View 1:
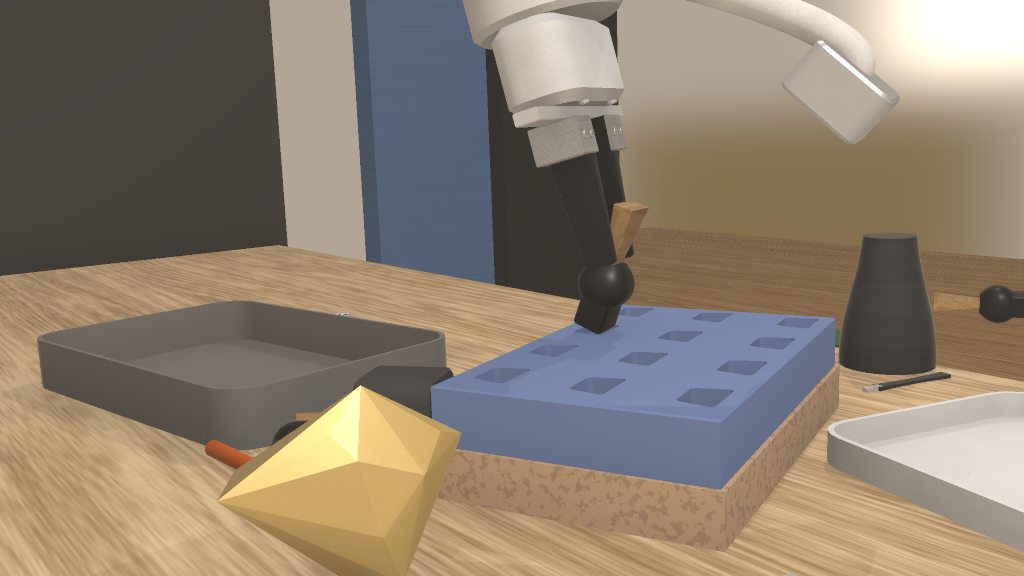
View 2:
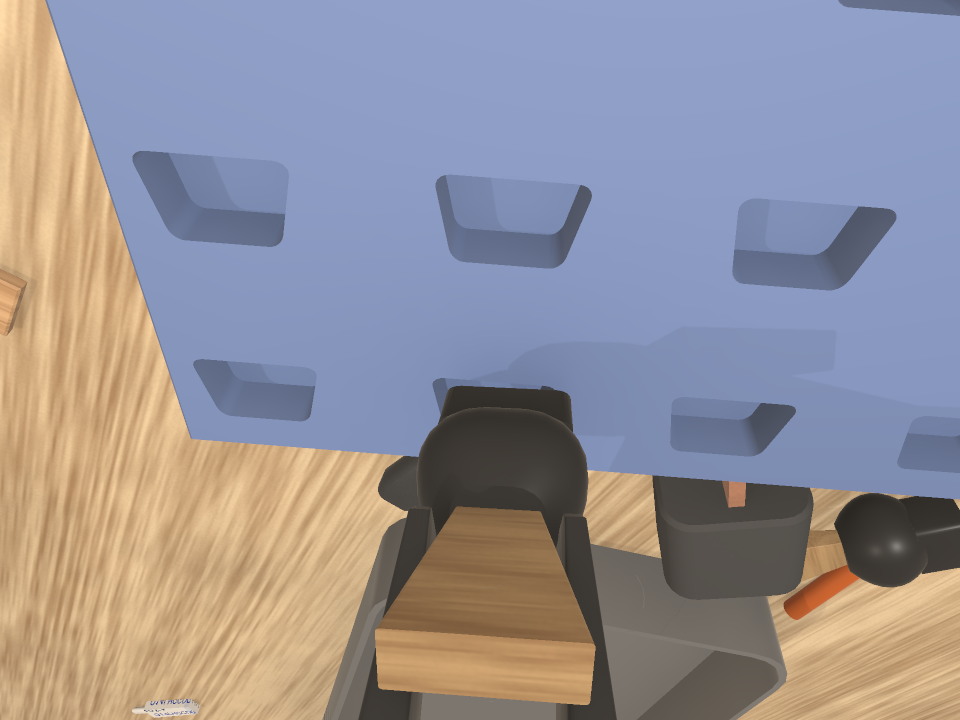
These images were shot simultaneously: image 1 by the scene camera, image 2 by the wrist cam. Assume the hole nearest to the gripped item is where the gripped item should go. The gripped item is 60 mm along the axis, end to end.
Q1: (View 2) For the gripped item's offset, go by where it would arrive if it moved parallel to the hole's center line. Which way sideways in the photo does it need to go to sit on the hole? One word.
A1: left
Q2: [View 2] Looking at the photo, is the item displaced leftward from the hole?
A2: No
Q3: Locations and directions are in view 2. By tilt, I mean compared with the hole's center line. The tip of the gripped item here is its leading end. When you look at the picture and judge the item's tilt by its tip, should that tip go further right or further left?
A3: The tip should go further left.
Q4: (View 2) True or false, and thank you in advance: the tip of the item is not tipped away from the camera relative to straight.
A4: False
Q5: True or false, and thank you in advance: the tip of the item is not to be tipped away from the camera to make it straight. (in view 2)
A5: True
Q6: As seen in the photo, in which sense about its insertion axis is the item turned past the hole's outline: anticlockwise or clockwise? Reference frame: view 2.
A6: anticlockwise
